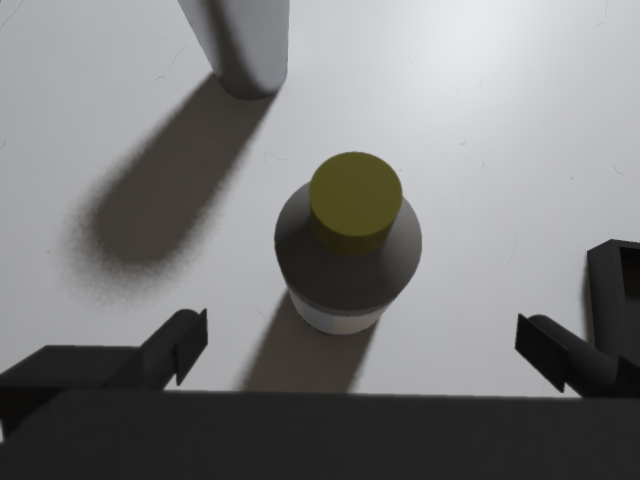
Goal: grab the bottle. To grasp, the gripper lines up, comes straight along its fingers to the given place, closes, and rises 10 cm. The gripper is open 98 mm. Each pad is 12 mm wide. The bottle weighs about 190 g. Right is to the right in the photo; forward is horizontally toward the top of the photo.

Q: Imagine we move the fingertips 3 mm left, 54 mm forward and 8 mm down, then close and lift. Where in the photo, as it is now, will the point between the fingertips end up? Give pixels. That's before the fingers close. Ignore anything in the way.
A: [347, 189]

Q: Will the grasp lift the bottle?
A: Yes.

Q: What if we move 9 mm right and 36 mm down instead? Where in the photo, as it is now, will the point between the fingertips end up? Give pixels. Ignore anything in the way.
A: [375, 340]

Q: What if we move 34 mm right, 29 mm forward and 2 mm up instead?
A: [460, 241]

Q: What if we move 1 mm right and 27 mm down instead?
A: [356, 337]

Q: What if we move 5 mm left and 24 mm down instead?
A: [342, 336]

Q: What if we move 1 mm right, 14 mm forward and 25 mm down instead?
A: [356, 300]

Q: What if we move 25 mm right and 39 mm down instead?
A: [414, 340]

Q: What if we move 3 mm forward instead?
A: [360, 318]

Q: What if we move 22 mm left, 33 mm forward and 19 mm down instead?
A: [296, 249]
